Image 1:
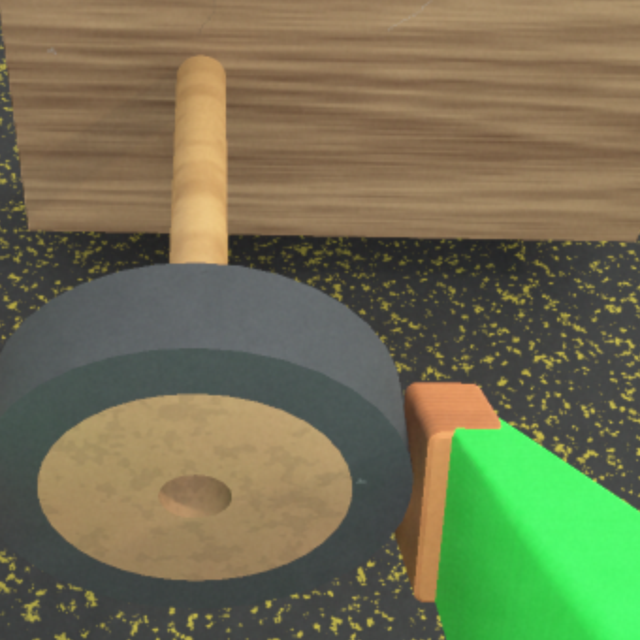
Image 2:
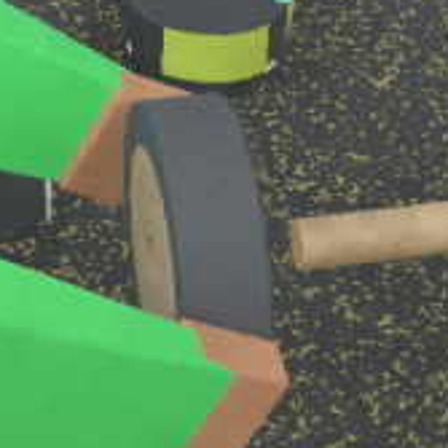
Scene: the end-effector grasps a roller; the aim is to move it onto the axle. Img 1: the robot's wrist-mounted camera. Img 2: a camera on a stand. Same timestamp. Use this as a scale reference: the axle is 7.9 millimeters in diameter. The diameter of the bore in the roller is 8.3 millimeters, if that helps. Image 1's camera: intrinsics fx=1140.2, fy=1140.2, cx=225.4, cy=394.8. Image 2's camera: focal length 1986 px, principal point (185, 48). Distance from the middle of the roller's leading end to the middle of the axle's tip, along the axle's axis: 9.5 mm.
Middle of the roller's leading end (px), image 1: (196, 409)
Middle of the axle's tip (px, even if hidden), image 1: (197, 351)
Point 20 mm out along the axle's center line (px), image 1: (195, 479)
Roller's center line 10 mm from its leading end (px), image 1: (195, 475)
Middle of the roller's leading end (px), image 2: (236, 252)
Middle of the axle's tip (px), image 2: (297, 245)
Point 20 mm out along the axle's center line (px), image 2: (168, 260)
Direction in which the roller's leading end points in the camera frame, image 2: [0.98, -0.10, 0.18]
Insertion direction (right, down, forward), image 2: [0.98, -0.10, 0.18]
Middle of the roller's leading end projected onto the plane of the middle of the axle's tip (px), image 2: (297, 245)
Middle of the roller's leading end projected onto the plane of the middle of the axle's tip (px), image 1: (197, 351)
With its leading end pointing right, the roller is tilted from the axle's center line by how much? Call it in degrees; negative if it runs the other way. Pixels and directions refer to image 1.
0
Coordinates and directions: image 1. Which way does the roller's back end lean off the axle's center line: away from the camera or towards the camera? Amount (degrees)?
0 degrees
